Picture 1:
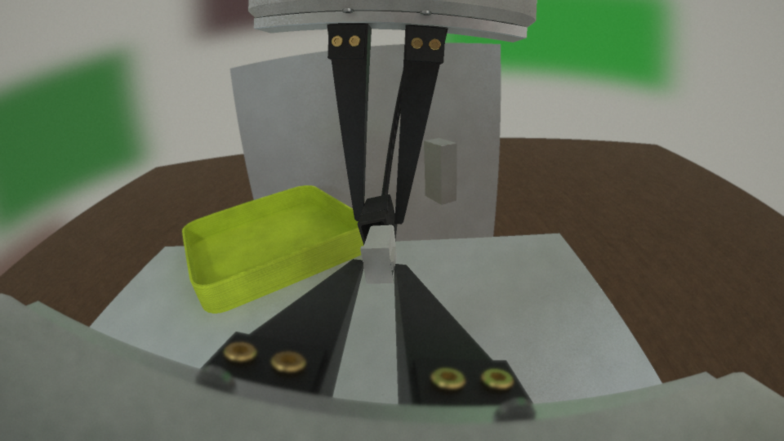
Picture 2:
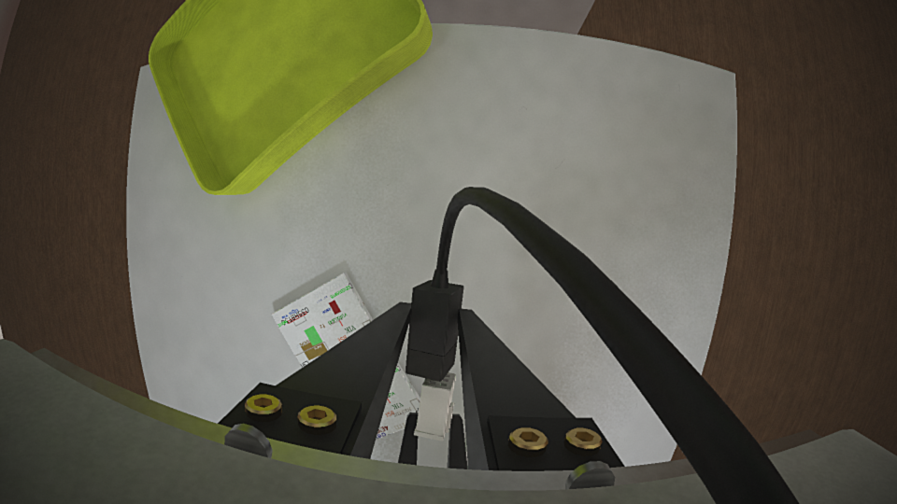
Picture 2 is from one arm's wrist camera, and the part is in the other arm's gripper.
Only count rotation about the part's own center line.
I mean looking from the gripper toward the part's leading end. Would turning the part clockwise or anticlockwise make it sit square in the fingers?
clockwise
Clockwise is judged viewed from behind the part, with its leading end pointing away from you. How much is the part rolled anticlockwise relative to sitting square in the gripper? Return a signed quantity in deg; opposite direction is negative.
12
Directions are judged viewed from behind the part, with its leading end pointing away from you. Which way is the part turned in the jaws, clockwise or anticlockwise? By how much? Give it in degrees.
12° anticlockwise
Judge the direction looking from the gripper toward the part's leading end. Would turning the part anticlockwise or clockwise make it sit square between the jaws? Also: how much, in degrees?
12° clockwise
